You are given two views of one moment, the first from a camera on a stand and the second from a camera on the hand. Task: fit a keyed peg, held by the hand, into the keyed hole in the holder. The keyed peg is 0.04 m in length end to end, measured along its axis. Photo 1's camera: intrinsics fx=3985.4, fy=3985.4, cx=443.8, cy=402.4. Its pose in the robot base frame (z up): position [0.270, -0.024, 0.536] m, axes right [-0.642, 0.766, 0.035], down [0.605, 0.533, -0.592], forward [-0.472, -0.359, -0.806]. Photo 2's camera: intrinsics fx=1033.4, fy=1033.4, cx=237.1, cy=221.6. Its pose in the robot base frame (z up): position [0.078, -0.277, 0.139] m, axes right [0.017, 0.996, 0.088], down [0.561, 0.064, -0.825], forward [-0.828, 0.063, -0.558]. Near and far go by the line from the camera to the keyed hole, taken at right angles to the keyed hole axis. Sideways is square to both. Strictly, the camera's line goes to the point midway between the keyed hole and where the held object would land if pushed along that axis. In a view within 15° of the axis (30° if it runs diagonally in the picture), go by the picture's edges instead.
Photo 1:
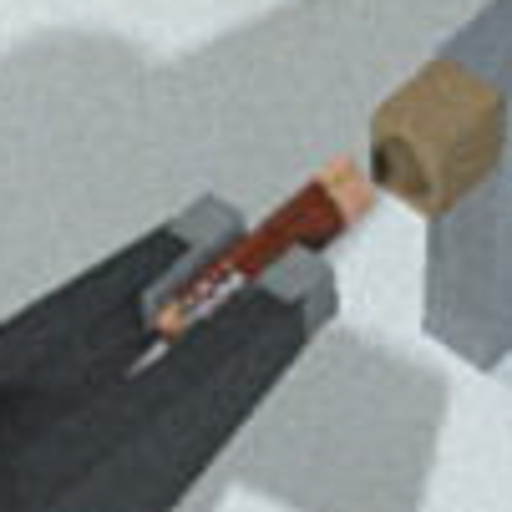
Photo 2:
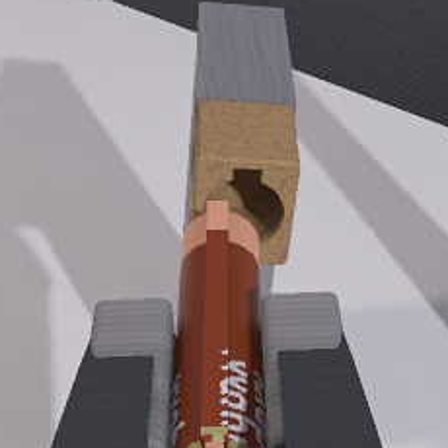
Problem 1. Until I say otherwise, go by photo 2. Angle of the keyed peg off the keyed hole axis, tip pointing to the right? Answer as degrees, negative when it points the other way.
1
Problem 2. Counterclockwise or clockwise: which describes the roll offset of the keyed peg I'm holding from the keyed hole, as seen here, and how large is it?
Counterclockwise, 7°.
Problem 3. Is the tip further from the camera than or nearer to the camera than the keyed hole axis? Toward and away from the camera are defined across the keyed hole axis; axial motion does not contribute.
nearer
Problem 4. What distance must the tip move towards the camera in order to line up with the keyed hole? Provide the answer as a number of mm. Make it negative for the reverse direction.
-1
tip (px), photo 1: (352, 184)
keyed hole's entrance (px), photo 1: (402, 168)
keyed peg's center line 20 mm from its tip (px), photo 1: (265, 260)
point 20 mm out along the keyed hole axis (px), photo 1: (317, 245)
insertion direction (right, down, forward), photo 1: [0.64, -0.60, 0.47]
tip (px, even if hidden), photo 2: (220, 240)
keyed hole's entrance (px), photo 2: (243, 214)
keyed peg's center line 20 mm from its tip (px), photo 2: (219, 346)
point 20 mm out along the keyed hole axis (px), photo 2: (246, 308)
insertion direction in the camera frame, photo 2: [-0.02, -0.56, 0.83]
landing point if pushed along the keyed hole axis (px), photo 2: (220, 205)
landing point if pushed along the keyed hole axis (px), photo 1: (387, 153)
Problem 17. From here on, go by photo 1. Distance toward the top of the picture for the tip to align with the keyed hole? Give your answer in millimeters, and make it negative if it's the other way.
-3
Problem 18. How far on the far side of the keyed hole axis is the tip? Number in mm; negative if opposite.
1
